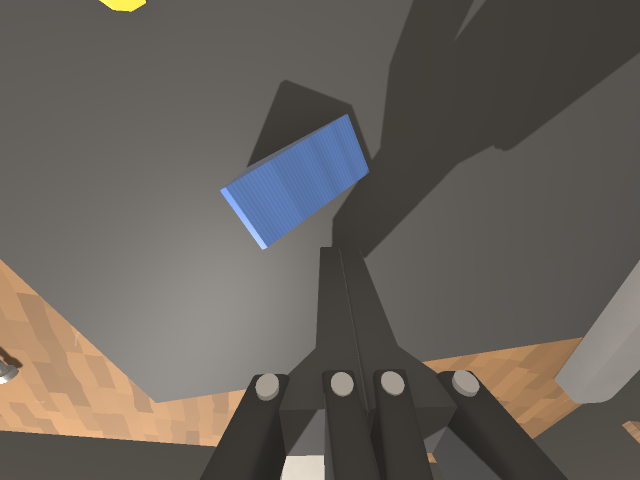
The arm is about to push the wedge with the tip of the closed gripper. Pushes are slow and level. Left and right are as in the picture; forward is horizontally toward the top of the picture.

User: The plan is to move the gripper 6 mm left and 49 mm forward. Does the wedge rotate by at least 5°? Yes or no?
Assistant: Yes
